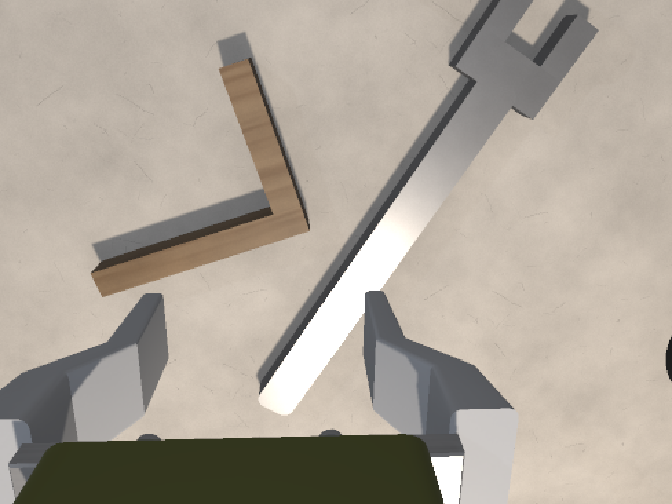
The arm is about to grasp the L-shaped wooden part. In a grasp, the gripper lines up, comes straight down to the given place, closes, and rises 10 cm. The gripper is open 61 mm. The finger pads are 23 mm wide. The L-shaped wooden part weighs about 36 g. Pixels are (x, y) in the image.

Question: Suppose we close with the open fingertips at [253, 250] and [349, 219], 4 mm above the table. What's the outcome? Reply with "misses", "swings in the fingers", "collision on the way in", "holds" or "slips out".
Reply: collision on the way in
